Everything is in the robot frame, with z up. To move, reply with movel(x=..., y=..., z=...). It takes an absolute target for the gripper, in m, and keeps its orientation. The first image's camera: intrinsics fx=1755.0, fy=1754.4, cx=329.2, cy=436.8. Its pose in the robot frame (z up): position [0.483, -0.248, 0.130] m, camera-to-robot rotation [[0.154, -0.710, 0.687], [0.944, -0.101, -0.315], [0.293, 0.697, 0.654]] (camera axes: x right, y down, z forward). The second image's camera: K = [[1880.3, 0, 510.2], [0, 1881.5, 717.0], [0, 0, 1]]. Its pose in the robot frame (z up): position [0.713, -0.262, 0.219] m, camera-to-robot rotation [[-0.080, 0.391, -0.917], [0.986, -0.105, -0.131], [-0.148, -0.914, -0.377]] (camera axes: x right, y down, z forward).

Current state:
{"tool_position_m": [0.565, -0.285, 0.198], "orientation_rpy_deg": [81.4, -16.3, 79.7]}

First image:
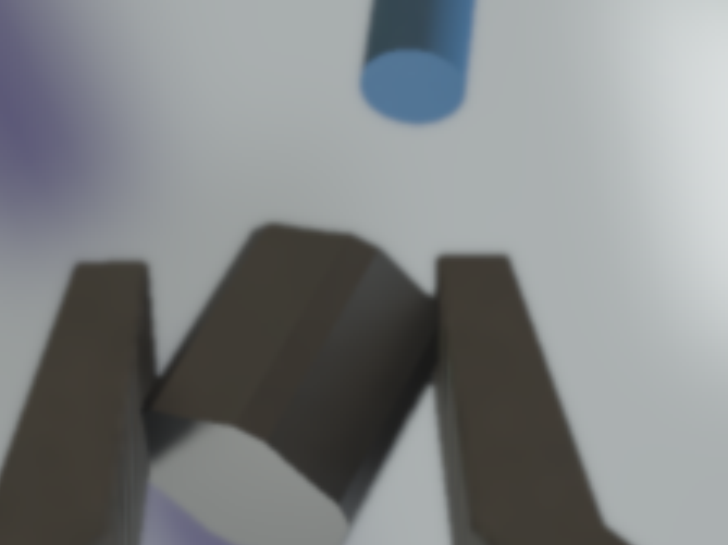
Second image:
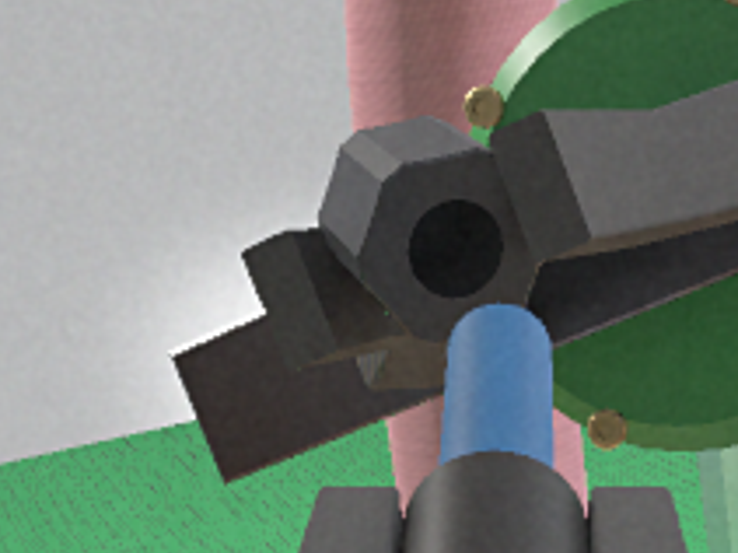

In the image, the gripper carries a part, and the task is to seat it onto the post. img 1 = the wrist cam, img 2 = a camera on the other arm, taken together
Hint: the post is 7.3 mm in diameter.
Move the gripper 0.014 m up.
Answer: movel(x=0.565, y=-0.285, z=0.212)
